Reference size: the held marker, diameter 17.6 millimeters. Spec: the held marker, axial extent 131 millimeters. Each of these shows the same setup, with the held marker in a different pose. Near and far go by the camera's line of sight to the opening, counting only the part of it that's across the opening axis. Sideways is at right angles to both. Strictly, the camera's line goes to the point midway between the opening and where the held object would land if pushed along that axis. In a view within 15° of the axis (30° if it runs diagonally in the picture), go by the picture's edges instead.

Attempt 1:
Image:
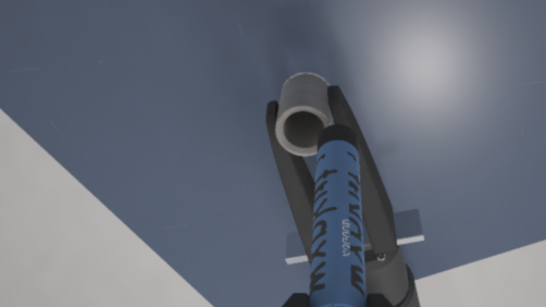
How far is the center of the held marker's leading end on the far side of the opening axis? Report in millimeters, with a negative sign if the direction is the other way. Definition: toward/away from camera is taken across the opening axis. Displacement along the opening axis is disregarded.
-1.8
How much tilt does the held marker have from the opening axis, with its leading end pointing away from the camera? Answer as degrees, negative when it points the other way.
0
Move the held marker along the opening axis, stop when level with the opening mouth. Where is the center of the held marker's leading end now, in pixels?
(337, 130)
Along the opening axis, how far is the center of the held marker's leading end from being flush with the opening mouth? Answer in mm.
7.9 mm

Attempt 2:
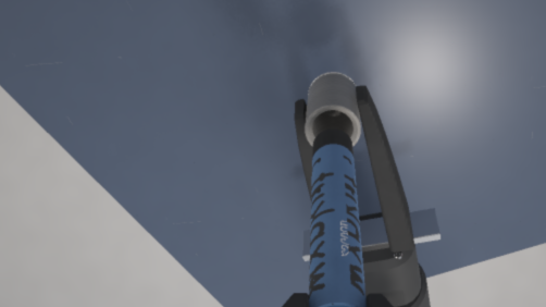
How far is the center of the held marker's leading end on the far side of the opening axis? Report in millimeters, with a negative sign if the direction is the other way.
-0.2
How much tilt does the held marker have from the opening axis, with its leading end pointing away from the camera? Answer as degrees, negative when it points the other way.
1
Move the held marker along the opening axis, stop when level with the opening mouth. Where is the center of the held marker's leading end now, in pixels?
(332, 130)
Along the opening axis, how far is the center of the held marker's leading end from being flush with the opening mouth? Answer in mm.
11.8 mm

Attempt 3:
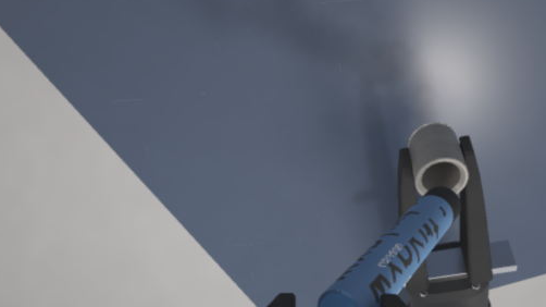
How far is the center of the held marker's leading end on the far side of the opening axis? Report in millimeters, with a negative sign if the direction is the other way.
-4.2
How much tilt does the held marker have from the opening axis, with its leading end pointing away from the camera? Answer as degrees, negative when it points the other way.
26
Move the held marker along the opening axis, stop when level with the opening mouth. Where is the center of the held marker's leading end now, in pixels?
(435, 175)
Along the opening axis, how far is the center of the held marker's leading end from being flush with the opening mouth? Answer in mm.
21.5 mm

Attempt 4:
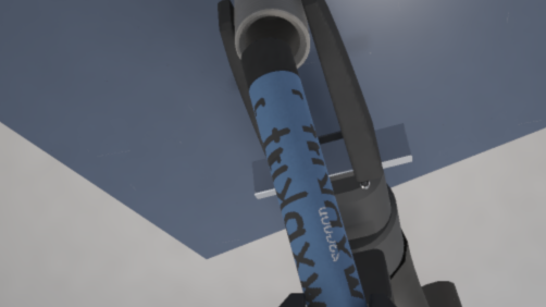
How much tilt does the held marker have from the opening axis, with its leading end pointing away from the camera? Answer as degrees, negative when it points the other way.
-17
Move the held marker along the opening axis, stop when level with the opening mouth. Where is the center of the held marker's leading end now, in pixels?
(265, 46)
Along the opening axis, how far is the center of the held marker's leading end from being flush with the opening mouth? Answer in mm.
4.2 mm

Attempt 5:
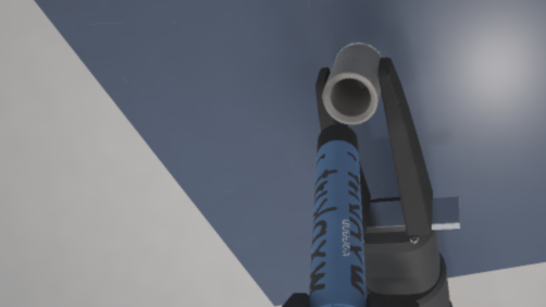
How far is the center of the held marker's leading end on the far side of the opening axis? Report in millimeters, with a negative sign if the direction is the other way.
7.0
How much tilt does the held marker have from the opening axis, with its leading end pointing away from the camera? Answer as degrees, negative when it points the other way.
3
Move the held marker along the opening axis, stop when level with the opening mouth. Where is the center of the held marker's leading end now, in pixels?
(346, 113)
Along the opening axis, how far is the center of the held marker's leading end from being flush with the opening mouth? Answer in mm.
23.2 mm

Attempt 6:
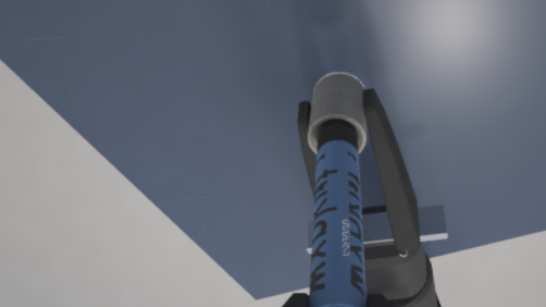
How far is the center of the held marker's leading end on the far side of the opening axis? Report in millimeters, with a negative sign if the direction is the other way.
-0.3
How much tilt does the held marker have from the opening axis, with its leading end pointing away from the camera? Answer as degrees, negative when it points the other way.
6
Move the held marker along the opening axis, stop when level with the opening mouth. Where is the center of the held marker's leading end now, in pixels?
(337, 139)
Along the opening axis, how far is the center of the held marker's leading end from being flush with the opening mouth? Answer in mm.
1.1 mm
